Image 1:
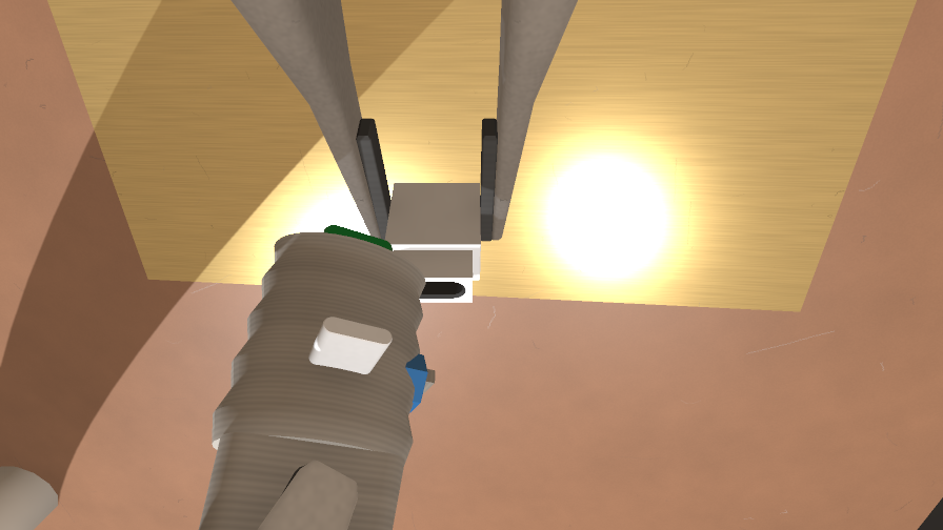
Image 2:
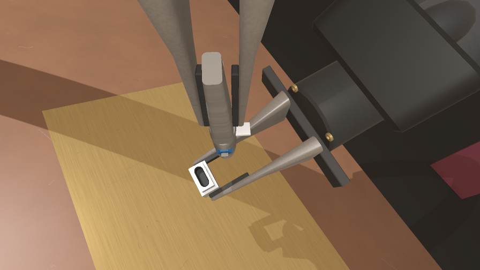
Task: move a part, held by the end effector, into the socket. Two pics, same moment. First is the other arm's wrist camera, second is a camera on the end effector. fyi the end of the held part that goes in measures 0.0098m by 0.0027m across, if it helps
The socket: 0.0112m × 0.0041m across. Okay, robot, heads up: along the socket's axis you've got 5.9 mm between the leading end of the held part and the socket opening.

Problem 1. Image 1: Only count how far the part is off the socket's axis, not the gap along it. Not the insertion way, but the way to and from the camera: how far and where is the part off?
18.3 mm too close to the camera

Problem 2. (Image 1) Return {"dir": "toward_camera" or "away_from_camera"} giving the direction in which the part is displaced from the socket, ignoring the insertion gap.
{"dir": "toward_camera"}

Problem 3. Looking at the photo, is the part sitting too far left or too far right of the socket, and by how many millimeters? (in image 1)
Too far left, 12.5 mm

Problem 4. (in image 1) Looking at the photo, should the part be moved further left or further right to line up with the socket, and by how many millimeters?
Further right, 12.5 mm

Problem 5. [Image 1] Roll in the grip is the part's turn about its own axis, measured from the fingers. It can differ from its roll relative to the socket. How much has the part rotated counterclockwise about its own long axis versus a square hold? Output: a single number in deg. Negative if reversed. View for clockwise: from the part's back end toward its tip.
4

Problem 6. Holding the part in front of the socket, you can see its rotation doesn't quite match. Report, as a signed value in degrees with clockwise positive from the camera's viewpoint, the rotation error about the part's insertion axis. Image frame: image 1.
+26 degrees

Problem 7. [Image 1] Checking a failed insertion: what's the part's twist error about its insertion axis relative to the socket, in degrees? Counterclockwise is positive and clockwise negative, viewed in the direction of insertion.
-26°
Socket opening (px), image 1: [432, 290]
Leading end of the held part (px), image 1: [359, 238]
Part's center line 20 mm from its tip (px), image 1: [332, 366]
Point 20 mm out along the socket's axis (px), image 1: [425, 392]
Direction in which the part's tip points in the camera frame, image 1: [0.00, -0.78, 0.63]
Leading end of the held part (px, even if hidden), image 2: [225, 142]
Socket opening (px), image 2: [201, 176]
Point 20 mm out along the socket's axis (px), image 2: [195, 171]
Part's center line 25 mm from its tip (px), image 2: [223, 128]
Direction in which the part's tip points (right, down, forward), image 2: [-0.01, 0.29, 0.96]
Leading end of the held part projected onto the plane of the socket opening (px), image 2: [226, 145]
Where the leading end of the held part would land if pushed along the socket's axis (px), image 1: [365, 209]
